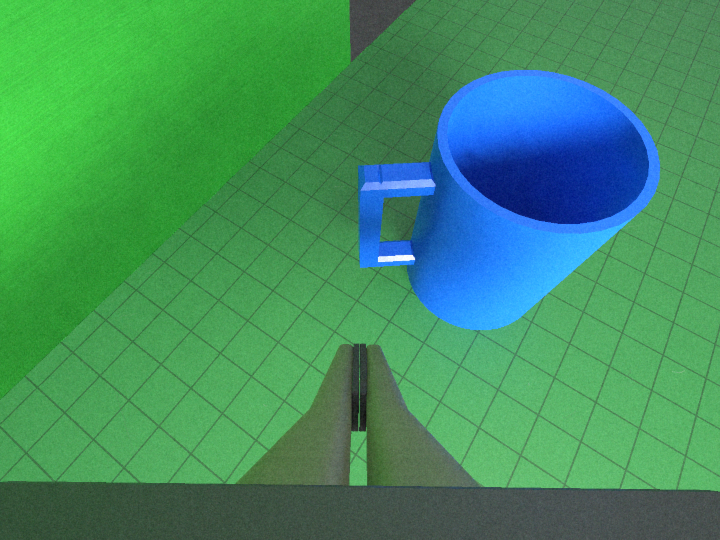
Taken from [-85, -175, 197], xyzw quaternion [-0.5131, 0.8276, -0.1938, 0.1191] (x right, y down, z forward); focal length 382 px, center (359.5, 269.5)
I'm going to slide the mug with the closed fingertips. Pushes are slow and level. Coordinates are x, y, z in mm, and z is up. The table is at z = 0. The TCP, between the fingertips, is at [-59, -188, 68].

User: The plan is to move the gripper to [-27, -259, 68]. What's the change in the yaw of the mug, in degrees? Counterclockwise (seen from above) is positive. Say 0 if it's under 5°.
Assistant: 0
